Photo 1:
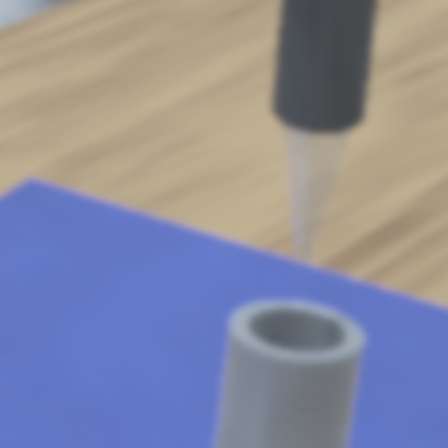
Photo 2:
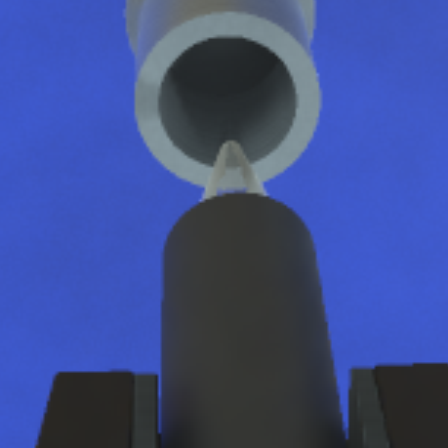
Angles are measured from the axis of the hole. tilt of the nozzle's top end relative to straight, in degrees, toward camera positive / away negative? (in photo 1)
-2°
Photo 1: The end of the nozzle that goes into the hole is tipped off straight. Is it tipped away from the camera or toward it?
toward
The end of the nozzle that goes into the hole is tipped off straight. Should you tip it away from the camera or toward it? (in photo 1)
away
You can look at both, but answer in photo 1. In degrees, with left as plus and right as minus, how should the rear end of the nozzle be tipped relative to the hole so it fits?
-2°
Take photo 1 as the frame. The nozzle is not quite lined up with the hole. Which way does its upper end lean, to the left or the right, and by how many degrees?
To the left, 2°
